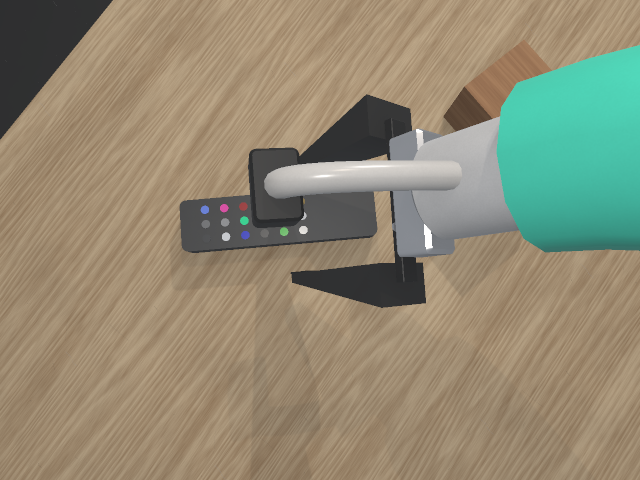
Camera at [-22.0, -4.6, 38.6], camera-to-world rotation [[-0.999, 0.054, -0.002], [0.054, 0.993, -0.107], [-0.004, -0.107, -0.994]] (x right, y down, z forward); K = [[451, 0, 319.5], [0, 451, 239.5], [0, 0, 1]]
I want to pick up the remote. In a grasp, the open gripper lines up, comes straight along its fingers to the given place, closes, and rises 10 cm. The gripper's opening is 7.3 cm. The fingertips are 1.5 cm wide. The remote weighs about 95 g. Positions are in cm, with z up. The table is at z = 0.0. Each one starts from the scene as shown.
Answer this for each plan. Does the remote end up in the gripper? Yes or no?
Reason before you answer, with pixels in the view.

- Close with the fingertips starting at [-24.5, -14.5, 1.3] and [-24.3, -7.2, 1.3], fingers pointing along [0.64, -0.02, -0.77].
Open fingertips: [345, 170] and [347, 256]
Their height above the table: 1.3 cm
Way in: clear.
The fingers overlap it by 1.1 cm from their tips.
Width at the pads: 4.3 cm
Once gripped, the pads press on it about 5° from head-on.
Weight: about 95 g
Center of mass: [279, 219]
The pads can hold that.
Answer: Yes

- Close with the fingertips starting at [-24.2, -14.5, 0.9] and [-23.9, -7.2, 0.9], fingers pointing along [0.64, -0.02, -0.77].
Open fingertips: [340, 171] and [342, 256]
Their height above the table: 0.9 cm
Way in: clear.
The fingers overlap it by 1.6 cm from their tips.
Width at the pads: 4.3 cm
Once gripped, the pads press on it about 5° from head-on.
Weight: about 95 g
Center of mass: [279, 219]
The pads can hold that.
Answer: Yes

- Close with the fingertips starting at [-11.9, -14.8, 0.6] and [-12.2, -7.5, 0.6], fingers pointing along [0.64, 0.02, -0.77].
Open fingertips: [198, 176] and [203, 260]
Their height above the table: 0.6 cm
Way in: clear.
The fingers overlap it by 2.0 cm from their tips.
Width at the pads: 4.3 cm
Once gripped, the pads press on it head-on.
Weight: about 95 g
Center of mass: [279, 219]
The pads can hold that.
Answer: Yes

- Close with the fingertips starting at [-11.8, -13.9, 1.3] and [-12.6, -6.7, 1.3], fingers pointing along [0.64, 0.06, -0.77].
Open fingertips: [195, 184] and [206, 270]
Their height above the table: 1.3 cm
Way in: clear.
The fingers overlap it by 1.2 cm from their tips.
Width at the pads: 4.3 cm
Once gripped, the pads press on it about 5° from head-on.
Weight: about 95 g
Center of mass: [279, 219]
The pads can hold that.
Answer: Yes

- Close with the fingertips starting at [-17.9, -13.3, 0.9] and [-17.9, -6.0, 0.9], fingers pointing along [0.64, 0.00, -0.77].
Open fingertips: [268, 189] and [271, 274]
Their height above the table: 0.9 cm
Way in: clear.
The fingers overlap it by 1.6 cm from their tips.
Width at the pads: 4.2 cm
Once gripped, the pads press on it head-on.
Weight: about 95 g
Center of mass: [279, 219]
The pads can hold that.
Answer: Yes

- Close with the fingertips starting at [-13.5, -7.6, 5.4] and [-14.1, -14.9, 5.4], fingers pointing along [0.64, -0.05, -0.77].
Open fingertips: [205, 254] and [209, 158]
Their height above the table: 5.4 cm
Way in: clear.
Between the pads: nothing. They close 4.2 cm short of it.
Answer: No
